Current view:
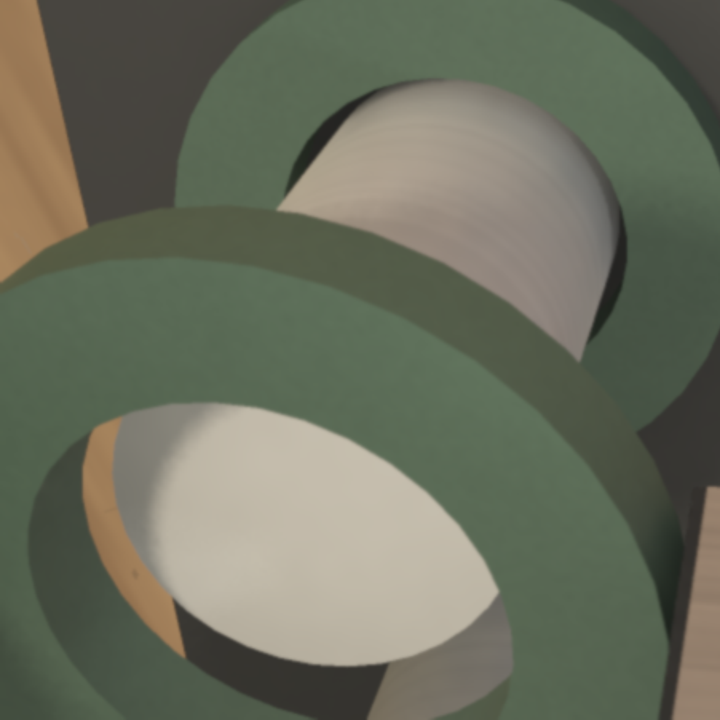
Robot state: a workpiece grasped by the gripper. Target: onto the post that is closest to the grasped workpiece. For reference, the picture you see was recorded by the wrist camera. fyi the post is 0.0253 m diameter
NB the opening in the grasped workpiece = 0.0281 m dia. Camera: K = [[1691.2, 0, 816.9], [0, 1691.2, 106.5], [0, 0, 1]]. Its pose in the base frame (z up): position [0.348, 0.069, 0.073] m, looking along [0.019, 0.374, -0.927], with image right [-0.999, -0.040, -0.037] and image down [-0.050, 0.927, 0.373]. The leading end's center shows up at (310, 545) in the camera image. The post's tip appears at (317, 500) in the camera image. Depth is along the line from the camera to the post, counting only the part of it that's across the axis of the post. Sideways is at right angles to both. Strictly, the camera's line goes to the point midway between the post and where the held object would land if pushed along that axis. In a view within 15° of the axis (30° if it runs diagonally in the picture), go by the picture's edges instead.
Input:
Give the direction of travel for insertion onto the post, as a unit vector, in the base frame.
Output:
[0.00, 0.00, -1.00]
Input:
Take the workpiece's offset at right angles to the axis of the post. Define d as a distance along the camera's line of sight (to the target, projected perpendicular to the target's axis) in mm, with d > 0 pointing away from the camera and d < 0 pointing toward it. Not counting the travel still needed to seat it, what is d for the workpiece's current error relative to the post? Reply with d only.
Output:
-1.4
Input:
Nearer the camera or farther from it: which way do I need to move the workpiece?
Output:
Farther from it.
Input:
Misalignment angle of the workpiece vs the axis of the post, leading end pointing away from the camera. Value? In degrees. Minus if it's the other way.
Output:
-7
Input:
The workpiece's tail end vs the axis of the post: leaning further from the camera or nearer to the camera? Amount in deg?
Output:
Further, 7°
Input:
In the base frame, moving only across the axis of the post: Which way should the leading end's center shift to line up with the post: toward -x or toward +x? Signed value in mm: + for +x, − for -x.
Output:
+1.4
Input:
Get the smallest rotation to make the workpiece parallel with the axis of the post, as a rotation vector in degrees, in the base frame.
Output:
[4, -7, 0]
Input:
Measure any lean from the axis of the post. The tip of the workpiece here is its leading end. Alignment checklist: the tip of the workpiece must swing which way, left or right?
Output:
left
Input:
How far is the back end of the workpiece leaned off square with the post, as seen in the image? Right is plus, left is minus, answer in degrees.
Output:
-4°
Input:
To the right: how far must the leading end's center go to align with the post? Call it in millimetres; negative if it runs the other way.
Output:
-0.9
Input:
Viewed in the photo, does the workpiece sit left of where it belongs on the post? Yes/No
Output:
No
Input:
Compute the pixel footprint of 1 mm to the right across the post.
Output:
16.5
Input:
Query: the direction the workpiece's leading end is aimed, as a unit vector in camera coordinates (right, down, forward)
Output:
[0.16, -0.43, 0.89]
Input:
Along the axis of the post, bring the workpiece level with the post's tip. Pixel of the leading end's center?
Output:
(339, 490)
